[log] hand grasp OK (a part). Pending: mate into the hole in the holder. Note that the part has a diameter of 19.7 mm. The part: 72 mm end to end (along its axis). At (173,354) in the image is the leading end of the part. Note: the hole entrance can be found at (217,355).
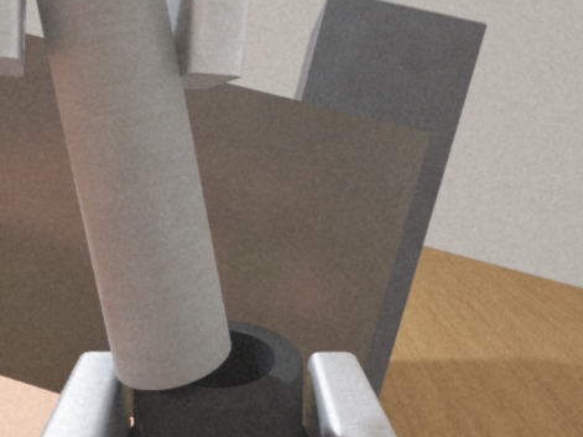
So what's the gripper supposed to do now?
Tilt the part's tail end 10° to the right, pivoting on its tip. Shift the part 7.6 mm to the right and 3.0 mm away from the viewer. Then slide it straight in.
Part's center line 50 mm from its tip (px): (114,60)
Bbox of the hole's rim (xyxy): [160, 330, 275, 387]
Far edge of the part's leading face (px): (175,328)
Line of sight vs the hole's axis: 62°
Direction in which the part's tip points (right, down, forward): [0.18, 0.98, 0.11]
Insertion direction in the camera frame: [0.00, 1.00, 0.09]
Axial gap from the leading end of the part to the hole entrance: 1.9 mm
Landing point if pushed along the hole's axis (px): (173,365)
